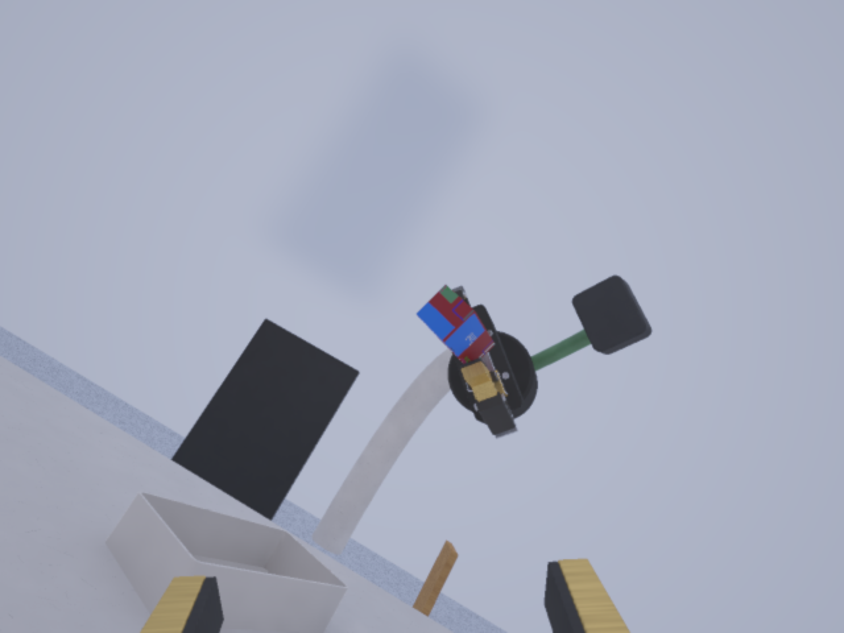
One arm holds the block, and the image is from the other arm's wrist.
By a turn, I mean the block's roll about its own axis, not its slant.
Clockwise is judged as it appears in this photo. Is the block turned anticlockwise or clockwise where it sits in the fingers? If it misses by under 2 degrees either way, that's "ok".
anticlockwise
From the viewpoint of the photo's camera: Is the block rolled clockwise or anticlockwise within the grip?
anticlockwise
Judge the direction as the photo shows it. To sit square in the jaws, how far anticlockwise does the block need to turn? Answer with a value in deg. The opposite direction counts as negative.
-24.7
